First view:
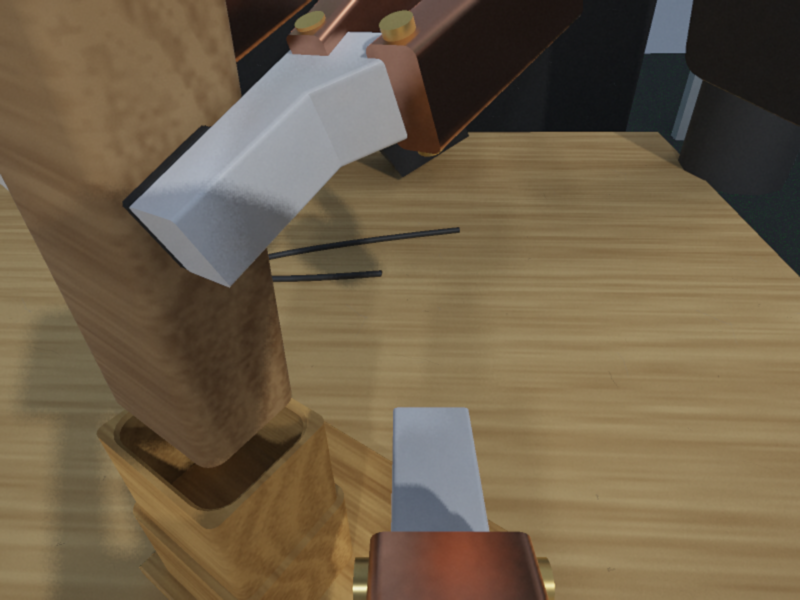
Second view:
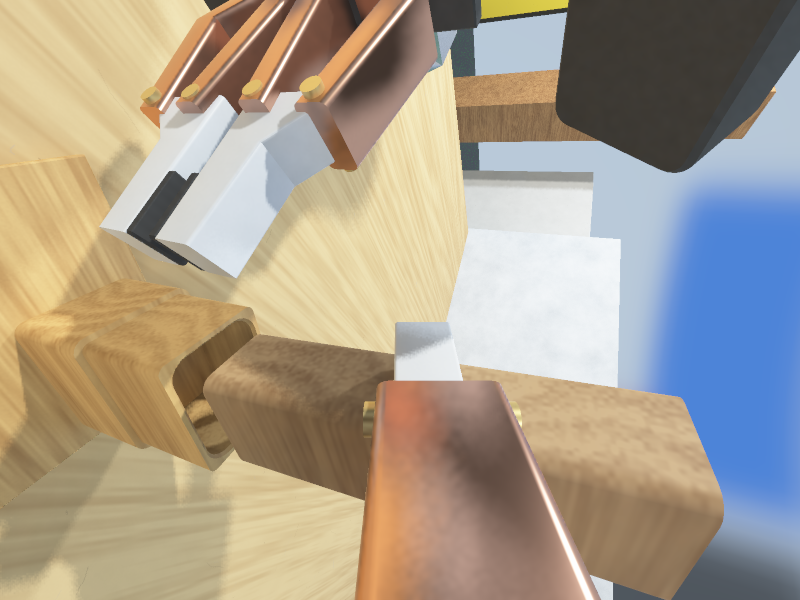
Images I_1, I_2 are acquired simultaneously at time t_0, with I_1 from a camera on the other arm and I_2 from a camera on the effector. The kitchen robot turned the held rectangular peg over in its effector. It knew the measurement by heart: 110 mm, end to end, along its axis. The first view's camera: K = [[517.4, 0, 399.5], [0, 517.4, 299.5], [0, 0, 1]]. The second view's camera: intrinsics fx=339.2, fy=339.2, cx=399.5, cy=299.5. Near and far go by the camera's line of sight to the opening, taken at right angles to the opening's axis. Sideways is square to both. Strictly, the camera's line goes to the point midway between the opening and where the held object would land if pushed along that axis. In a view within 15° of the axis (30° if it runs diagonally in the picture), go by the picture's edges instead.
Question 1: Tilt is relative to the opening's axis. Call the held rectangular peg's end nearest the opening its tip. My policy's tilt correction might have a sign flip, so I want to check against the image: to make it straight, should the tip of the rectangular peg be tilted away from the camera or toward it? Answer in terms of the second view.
The tip should be tilted toward the camera.
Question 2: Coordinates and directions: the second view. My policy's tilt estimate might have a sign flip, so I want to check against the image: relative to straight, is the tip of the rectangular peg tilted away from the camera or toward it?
The tip is tilted away from the camera.
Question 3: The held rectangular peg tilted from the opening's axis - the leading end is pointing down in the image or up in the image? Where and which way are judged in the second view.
down
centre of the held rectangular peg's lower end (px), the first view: (204, 394)
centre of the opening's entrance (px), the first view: (210, 425)
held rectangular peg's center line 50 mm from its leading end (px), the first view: (139, 201)
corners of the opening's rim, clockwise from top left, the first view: (107, 430), (209, 358), (313, 421), (212, 518)
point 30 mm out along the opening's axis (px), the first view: (175, 331)
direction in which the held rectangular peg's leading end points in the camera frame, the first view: [-0.02, 0.77, 0.64]
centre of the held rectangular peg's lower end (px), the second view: (253, 396)
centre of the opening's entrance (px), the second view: (232, 387)
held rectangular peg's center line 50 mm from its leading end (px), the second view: (398, 431)
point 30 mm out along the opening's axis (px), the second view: (308, 410)
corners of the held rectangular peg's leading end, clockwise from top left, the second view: (198, 385), (263, 328), (293, 405), (244, 466)
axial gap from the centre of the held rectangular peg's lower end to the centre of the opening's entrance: 10.2 mm
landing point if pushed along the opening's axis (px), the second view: (229, 389)
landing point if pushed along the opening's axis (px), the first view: (214, 423)
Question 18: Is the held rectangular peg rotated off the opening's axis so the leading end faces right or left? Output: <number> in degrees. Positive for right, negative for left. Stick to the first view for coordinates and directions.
-1
